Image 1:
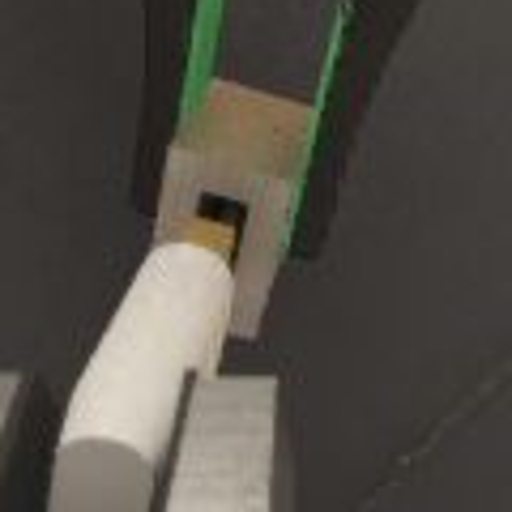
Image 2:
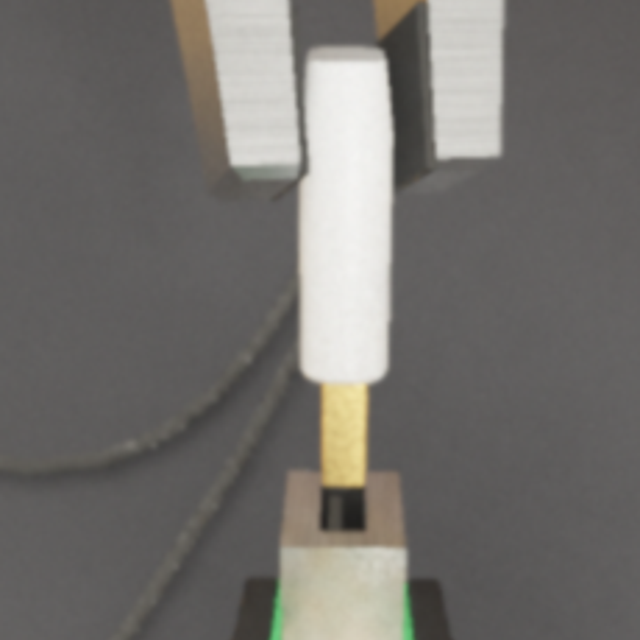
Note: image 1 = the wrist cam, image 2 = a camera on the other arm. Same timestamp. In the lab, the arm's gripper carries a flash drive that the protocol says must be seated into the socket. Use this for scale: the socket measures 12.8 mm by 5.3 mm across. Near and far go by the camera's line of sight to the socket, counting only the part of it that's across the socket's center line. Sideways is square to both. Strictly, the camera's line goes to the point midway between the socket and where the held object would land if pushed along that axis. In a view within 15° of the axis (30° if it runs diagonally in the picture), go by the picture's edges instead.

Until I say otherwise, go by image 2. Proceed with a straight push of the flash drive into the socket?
Yes. It's lined up and straight, so push it straight in.
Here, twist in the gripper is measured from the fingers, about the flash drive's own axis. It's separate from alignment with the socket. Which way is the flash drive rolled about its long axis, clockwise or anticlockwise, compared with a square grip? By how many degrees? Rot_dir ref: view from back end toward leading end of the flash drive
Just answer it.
16° clockwise
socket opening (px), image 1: (214, 248)
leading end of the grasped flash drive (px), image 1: (204, 270)
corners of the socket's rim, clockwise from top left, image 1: (200, 190), (249, 204), (227, 303), (180, 290)
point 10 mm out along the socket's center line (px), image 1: (195, 291)
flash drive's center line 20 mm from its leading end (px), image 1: (161, 371)
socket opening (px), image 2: (343, 507)
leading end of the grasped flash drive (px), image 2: (343, 464)
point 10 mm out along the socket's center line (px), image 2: (343, 421)
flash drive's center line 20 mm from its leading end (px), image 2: (344, 279)
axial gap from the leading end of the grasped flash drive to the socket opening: 5.0 mm
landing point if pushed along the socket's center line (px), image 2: (343, 506)
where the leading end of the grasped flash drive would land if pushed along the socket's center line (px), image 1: (213, 249)
